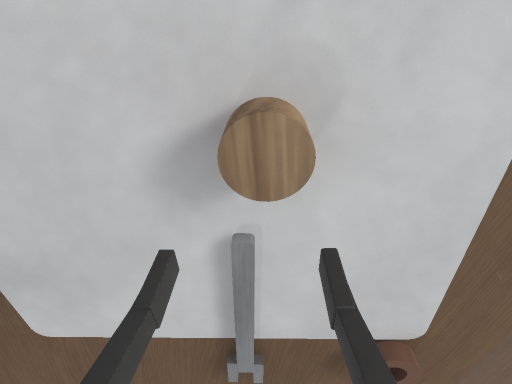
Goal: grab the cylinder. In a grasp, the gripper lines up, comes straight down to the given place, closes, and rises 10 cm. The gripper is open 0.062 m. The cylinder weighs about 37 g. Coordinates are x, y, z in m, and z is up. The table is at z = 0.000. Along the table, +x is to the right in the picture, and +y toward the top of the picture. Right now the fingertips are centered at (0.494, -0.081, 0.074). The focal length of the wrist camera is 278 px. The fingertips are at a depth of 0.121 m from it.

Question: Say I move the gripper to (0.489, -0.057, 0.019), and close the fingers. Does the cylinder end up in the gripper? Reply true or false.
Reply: false

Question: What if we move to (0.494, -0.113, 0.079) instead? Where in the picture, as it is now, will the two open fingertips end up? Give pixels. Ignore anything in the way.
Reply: (184, 312) and (312, 313)

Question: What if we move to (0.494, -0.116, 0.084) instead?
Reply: (183, 326) and (313, 327)

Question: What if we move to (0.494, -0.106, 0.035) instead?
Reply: (200, 240) and (303, 239)

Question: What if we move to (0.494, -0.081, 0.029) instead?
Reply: (198, 201) and (306, 200)
